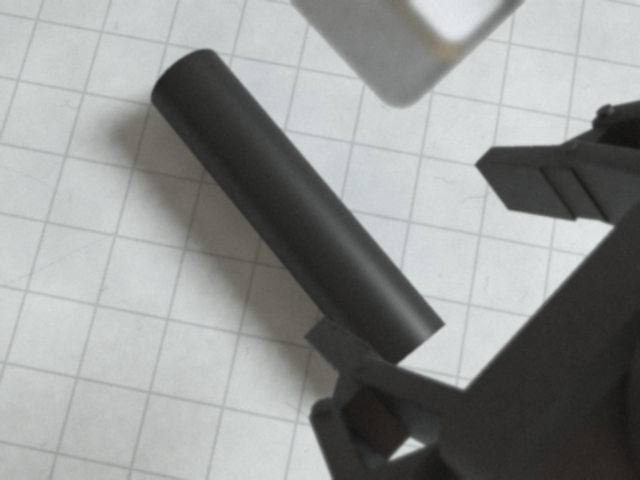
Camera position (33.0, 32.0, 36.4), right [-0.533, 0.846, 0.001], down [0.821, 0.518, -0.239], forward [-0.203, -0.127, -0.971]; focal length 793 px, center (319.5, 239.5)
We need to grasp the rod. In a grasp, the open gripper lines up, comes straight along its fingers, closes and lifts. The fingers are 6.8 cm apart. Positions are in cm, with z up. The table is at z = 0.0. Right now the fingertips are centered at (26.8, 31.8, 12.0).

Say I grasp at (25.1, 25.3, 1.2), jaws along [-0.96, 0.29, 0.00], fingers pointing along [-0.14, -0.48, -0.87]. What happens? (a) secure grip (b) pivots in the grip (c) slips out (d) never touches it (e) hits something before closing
a
